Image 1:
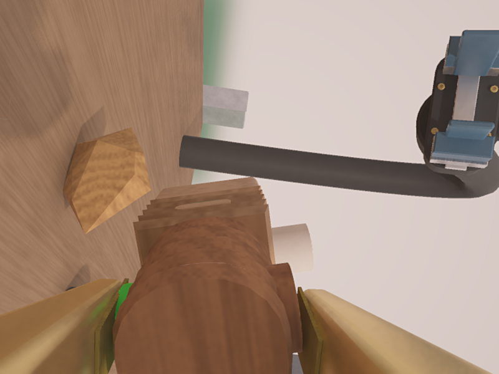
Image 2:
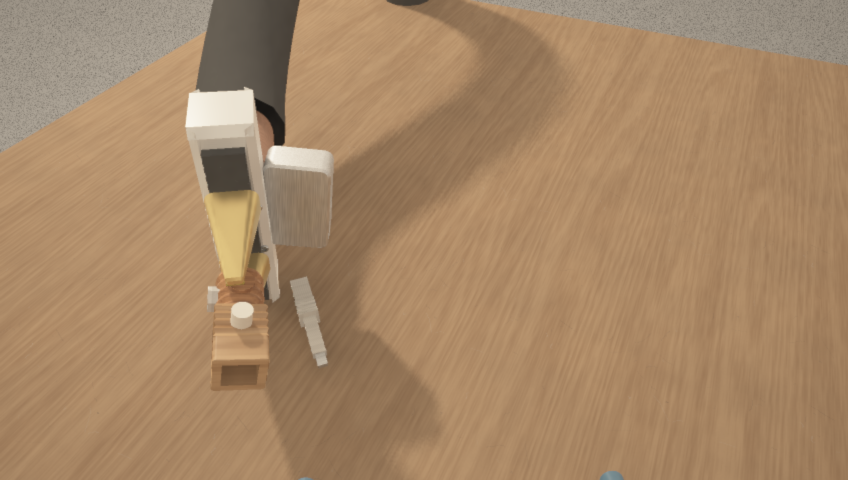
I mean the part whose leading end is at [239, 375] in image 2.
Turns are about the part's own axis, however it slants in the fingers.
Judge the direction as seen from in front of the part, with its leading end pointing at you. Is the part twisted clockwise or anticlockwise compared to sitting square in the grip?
clockwise
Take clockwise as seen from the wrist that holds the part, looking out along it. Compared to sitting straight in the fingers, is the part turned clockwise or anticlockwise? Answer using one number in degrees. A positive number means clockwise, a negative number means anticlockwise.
-11
